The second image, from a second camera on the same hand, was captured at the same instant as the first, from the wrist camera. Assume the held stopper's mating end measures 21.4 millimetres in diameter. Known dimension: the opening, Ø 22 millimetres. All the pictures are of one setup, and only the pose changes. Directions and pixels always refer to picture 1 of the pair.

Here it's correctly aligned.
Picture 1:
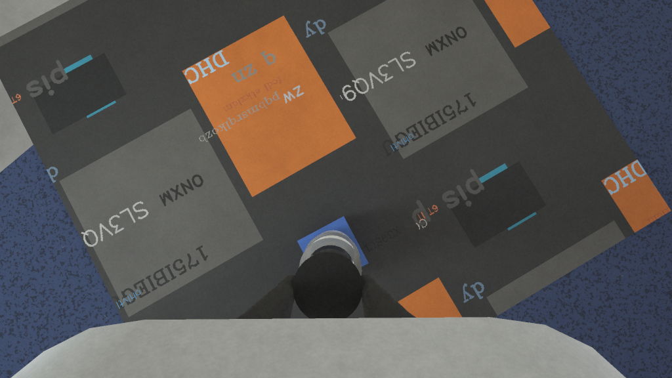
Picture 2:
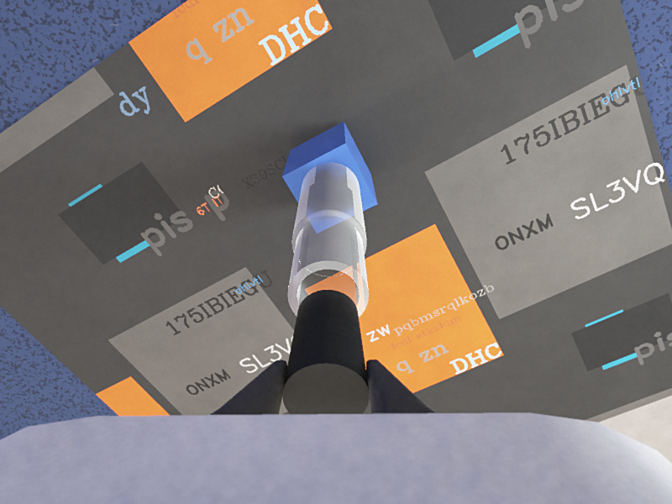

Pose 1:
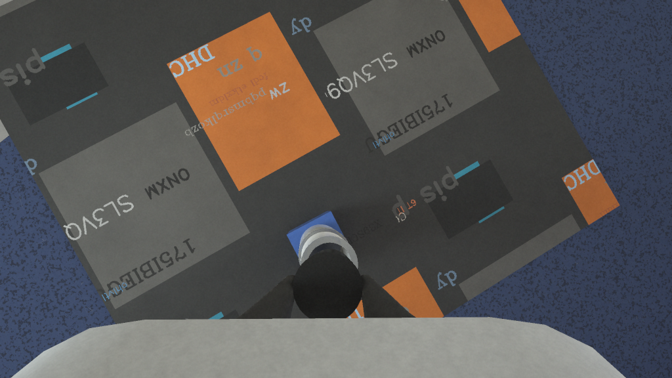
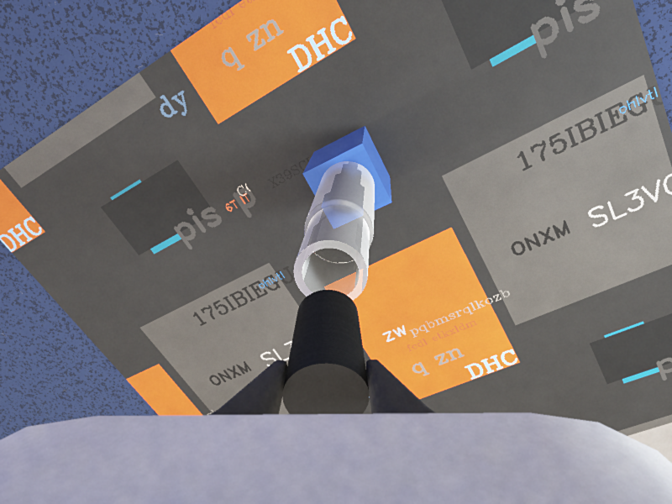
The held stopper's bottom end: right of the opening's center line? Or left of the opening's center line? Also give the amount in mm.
1.7 mm left

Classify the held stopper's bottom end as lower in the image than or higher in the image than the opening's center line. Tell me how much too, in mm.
0.6 mm higher

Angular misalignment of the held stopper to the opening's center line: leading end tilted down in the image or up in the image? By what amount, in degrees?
2° down

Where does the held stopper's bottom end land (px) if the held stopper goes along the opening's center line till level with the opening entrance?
[326, 263]

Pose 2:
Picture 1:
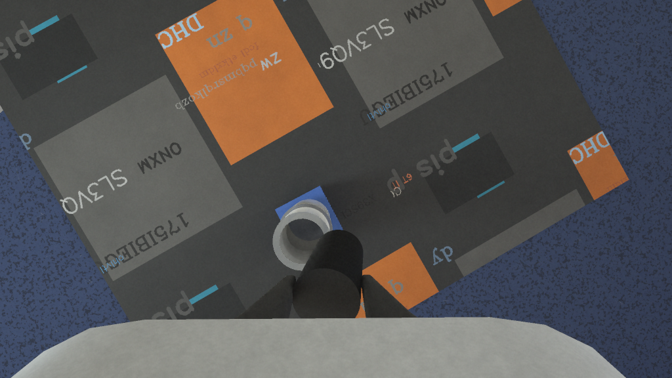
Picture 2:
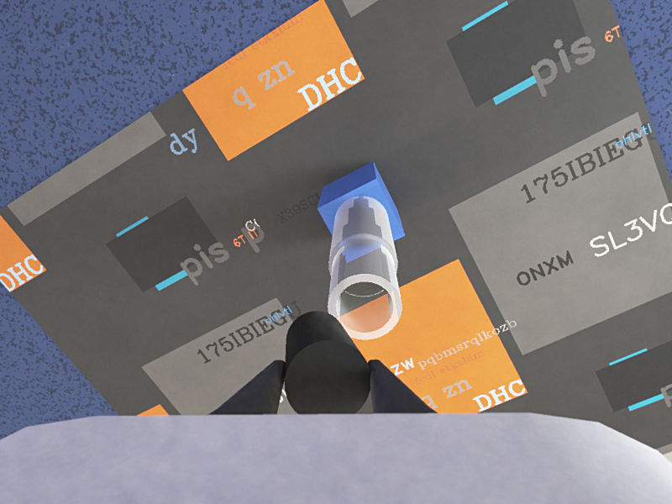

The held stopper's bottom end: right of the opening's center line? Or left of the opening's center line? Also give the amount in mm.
16.8 mm right

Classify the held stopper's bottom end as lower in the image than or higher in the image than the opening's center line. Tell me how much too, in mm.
0.8 mm lower

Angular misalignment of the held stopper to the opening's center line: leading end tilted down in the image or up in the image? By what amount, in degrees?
15° up

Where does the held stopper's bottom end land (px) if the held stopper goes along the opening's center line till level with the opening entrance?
[336, 242]

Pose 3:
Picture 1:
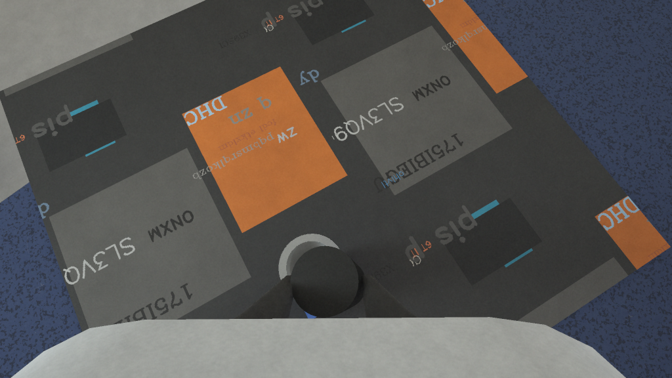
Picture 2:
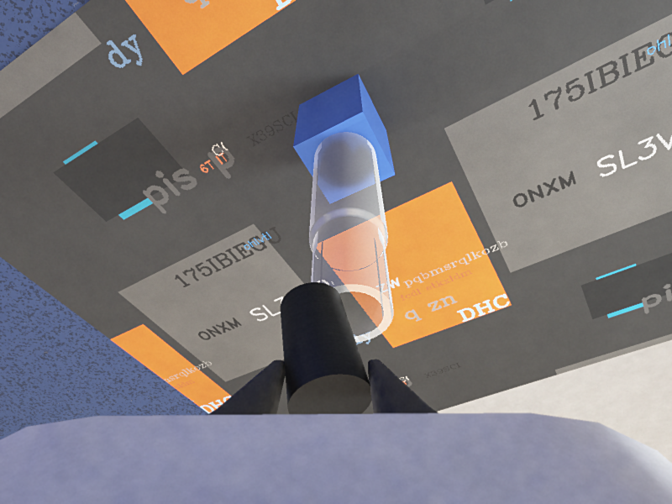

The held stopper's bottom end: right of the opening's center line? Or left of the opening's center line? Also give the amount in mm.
13.3 mm right

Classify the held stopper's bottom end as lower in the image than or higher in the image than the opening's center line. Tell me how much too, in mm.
7.5 mm lower

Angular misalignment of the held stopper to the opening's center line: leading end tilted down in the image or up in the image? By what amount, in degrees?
1° up

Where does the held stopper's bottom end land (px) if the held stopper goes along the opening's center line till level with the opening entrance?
[342, 284]

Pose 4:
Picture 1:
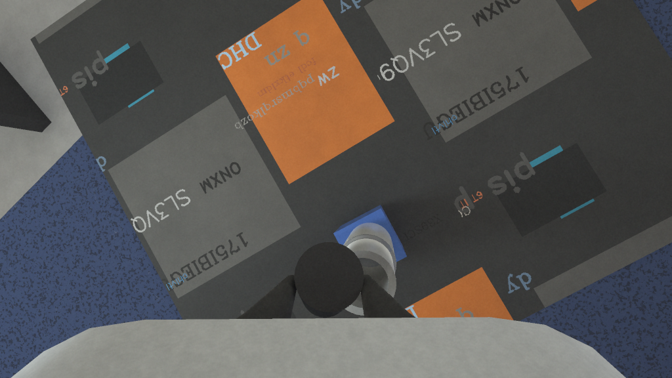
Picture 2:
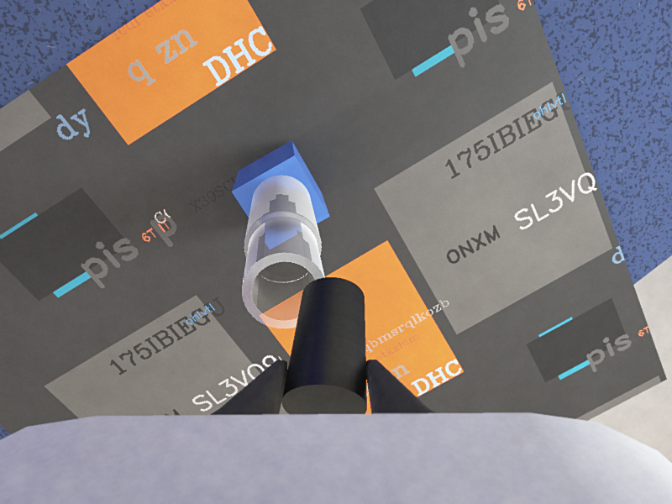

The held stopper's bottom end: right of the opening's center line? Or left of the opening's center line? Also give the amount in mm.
14.0 mm left

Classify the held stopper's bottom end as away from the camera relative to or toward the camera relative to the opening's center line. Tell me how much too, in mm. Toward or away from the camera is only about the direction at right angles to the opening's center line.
6.7 mm away

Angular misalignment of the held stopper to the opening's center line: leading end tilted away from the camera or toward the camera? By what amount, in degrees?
26° away

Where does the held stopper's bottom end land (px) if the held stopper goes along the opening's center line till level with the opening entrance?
[328, 286]
